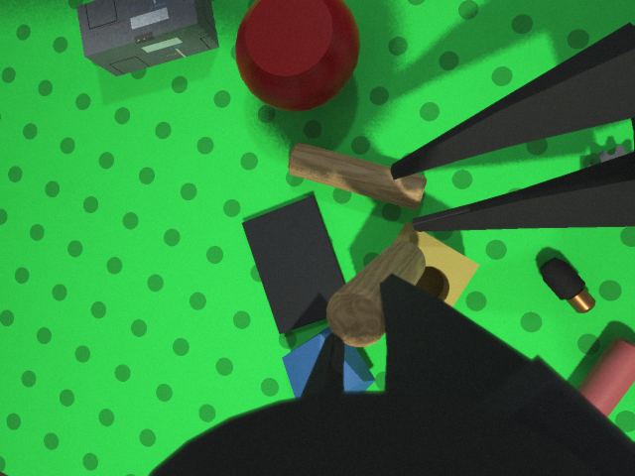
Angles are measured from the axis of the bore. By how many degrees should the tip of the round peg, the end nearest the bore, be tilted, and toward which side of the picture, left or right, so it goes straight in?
11° to the left

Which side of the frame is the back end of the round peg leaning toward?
Left

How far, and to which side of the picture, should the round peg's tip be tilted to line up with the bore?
11° to the left

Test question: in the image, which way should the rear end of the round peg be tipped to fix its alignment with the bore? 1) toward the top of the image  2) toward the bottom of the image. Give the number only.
1

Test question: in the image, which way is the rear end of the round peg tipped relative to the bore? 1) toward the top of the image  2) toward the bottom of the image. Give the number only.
2

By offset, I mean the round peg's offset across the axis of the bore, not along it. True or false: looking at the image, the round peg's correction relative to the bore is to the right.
True

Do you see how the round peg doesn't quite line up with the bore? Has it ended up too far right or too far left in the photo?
It's ended up too far left.

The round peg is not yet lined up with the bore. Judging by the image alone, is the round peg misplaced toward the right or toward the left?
Toward the left

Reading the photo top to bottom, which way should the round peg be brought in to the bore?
Toward the bottom

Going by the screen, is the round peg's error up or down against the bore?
The error is up on the screen.

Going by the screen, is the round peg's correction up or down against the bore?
The correction is down on the screen.
